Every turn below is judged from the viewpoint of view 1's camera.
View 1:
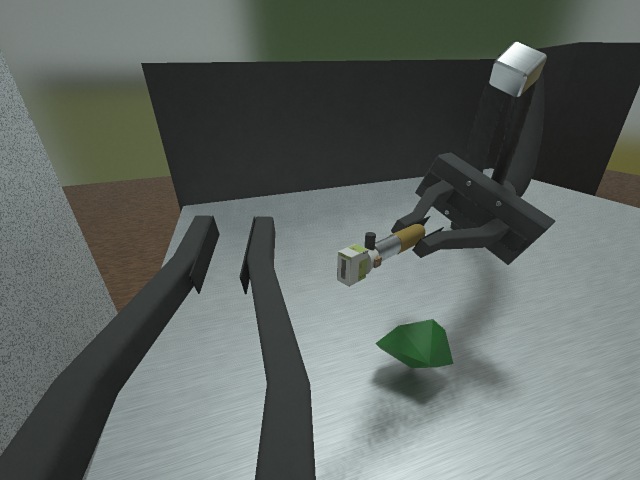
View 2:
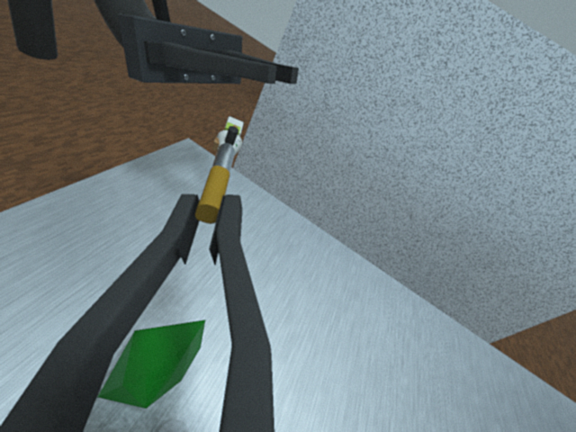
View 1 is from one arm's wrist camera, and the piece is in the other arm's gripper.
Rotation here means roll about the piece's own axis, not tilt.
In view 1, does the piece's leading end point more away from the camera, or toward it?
toward
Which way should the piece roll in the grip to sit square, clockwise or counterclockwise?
clockwise
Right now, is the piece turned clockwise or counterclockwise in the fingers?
counterclockwise
